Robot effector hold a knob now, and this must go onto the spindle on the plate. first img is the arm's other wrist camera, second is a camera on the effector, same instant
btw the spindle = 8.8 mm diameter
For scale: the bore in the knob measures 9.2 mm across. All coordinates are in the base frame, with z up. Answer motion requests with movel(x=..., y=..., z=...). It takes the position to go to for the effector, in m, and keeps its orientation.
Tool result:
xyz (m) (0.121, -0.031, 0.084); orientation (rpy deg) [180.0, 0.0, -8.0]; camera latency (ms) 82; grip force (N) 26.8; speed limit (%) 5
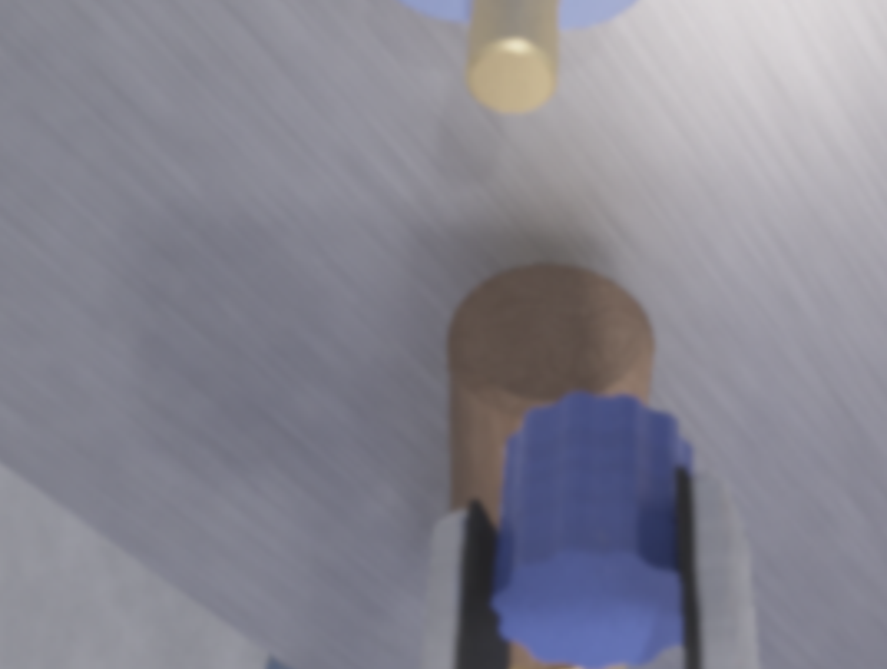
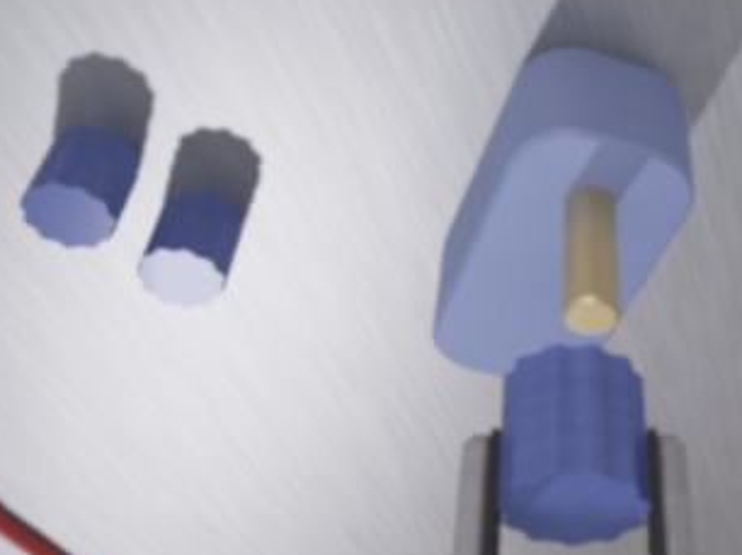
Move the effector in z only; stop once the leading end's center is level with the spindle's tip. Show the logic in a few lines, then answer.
Now at (0.121, -0.031, 0.084)
Move by (0.000, 0.000, -0.028)
x: 0.121 + 0.000 = 0.121
y: -0.031 + 0.000 = -0.031
z: 0.084 - 0.028 = 0.056
=> movel(x=0.121, y=-0.031, z=0.056)
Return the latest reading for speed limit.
5%
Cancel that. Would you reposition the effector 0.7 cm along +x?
movel(x=0.128, y=-0.031, z=0.084)
